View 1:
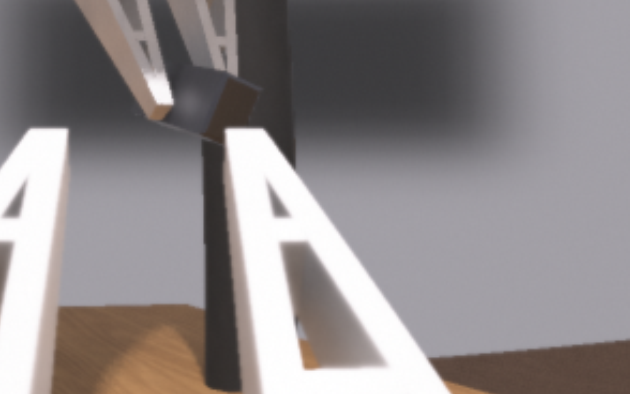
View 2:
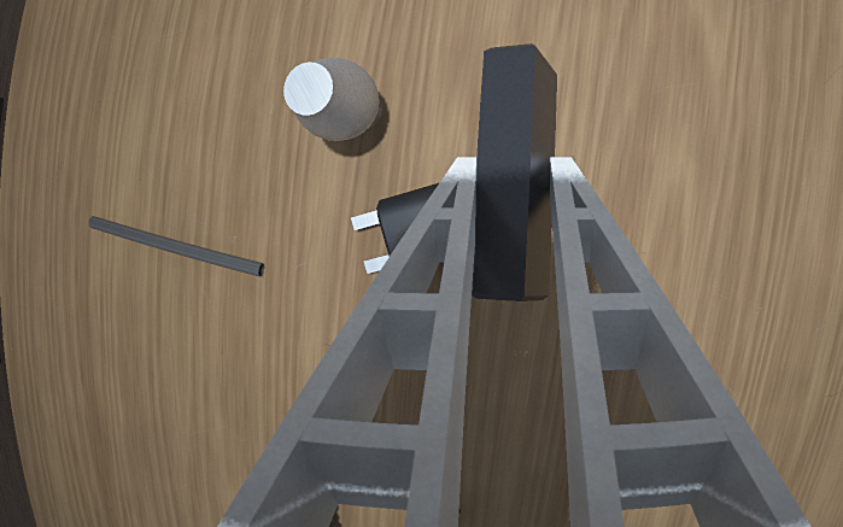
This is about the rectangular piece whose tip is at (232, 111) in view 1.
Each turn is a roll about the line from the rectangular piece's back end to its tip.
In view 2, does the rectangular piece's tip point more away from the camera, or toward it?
away
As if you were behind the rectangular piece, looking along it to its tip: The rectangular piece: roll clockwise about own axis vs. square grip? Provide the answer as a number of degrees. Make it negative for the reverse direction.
-20
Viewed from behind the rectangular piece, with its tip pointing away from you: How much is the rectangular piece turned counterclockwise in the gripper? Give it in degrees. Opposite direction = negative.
20
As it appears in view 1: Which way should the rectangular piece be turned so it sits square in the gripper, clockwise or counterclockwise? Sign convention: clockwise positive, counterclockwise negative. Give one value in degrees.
-20
